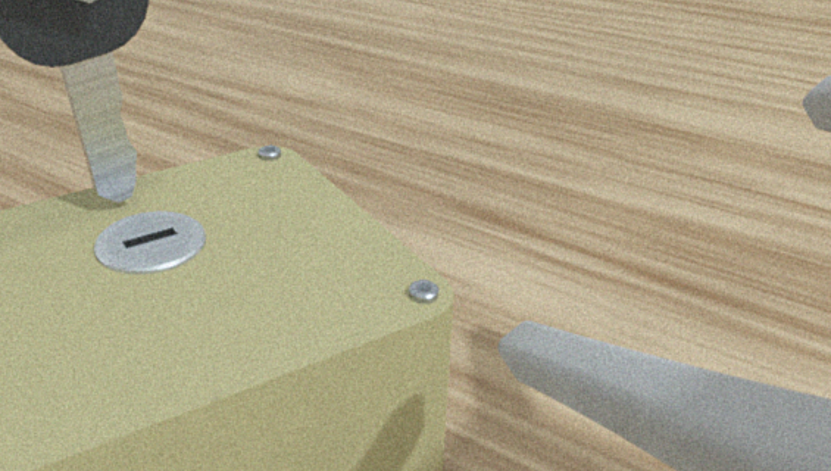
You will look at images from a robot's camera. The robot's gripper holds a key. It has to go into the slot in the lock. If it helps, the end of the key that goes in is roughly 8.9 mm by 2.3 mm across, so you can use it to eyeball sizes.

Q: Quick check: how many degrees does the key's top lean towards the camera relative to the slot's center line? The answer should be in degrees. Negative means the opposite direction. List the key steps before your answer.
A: Tip at (122, 197)
30 mm back along its center line: (83, 47)
If it were straight, that would be at (96, 43)
The difference has a component of 2.1 px nearer to the camera
At about 1.92 px/mm, that's 2.1 / 1.92 = 1.1 mm
Its top leans asin(1.1 / 30) = 2° that way, so its tip points further from the camera
Final answer: 2

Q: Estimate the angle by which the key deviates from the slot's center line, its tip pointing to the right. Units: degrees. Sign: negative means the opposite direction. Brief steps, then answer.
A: Tip at (122, 197)
30 mm back along its center line: (83, 47)
If it were straight, that would be at (96, 43)
The difference has a component of 13.3 px to the left
At about 6.16 px/mm, that's 13.3 / 6.16 = 2.2 mm
Its top leans asin(2.2 / 30) = 4° that way, so its tip points to the right
Final answer: 4

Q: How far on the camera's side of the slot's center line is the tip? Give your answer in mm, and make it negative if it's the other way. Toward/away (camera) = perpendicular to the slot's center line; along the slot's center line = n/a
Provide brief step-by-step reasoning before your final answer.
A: Tip at (122, 197), slot at (150, 238)
Gap along the axis ≈ 1.2 mm
Pushed straight in, it lands at (123, 203)
Its miss has a component of 38.5 px further from the camera
Scale that way ≈ 2.75 px/mm
Offset = 38.5 / 2.75 = 14.0 mm
Final answer: -14.0

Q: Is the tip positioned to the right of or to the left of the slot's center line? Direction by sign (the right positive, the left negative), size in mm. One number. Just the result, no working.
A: -3.6

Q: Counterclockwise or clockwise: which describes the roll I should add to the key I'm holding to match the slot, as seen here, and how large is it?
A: Clockwise, 6°.
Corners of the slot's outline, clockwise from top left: (121, 241), (172, 227), (178, 234), (126, 249)
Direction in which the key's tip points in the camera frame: [0.07, 0.83, 0.55]
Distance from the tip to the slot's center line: 14.4 mm
